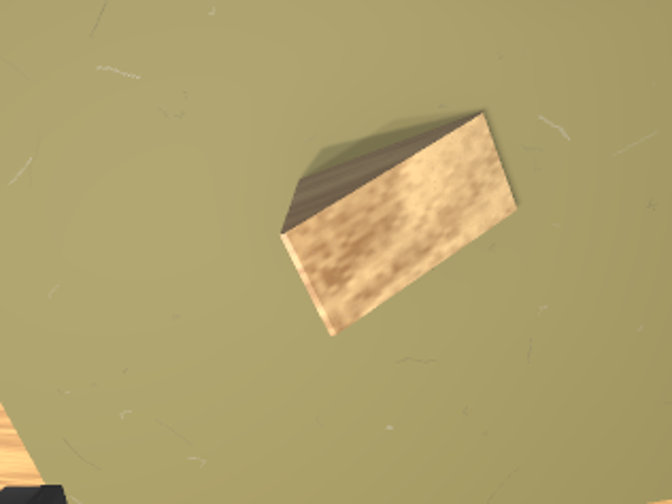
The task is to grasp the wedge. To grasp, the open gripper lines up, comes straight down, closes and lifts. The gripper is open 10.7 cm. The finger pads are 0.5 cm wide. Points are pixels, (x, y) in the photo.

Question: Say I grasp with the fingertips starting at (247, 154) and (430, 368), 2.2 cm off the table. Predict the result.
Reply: It's held firmly, and lifts cleanly.
